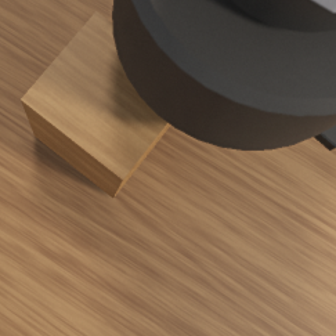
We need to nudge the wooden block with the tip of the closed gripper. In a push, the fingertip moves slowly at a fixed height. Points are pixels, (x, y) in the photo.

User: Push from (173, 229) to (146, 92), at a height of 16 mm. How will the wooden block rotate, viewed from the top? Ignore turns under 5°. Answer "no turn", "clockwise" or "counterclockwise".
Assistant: counterclockwise
